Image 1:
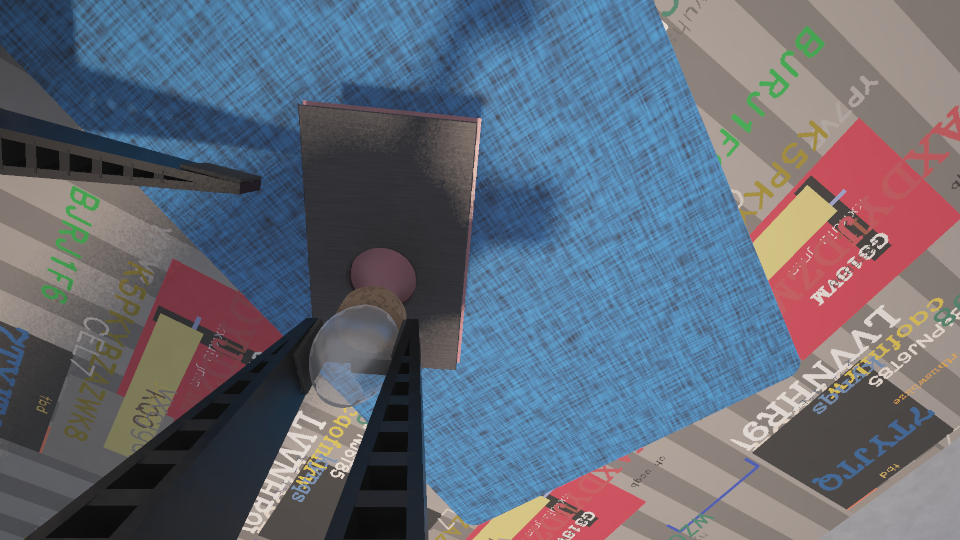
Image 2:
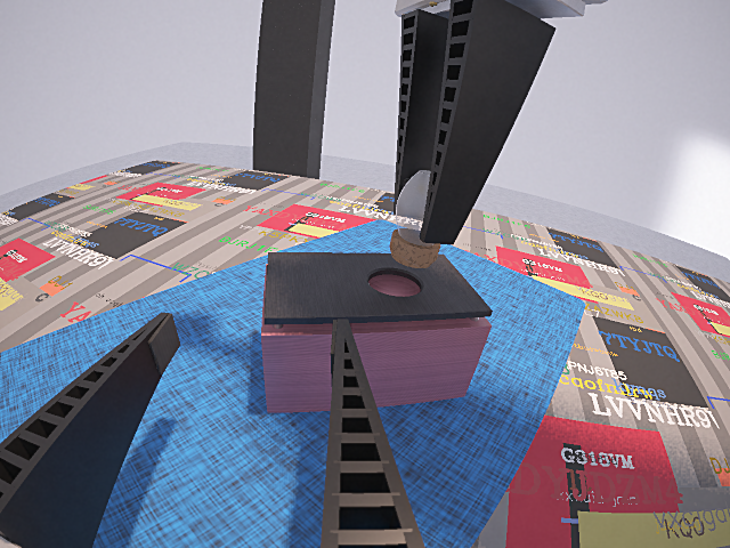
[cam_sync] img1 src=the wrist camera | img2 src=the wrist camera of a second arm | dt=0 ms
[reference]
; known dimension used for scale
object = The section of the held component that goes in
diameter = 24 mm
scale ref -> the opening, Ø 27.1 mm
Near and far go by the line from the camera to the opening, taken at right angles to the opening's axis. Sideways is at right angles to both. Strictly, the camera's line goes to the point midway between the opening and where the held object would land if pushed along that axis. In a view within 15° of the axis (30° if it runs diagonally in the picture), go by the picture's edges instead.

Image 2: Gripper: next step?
Tilt the held component's rear end 5° left, pivoting on its tip. Move the held component 5.9 mm left and 3.0 mm to the near side. Then guide it straight in.
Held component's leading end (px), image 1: (376, 308)
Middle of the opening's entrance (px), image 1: (382, 280)
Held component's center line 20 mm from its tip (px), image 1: (362, 340)
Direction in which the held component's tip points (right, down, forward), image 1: [0.00, -0.43, 0.90]
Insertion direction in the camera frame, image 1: [-0.02, -0.35, 0.94]
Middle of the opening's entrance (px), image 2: (395, 281)
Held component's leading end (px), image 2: (411, 258)
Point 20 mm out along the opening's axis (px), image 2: (401, 244)
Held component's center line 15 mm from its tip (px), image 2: (418, 230)
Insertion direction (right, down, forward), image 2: [-0.10, 0.89, 0.45]
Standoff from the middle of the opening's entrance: 12.1 mm
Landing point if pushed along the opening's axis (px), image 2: (407, 280)
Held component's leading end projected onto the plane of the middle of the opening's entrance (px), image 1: (383, 295)
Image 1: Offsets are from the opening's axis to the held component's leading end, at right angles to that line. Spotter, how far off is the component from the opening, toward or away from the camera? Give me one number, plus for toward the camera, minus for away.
-5.7 mm
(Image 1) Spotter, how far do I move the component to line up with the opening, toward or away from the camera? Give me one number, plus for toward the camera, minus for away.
+5.7 mm
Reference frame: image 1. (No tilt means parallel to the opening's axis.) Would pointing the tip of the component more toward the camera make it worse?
Yes
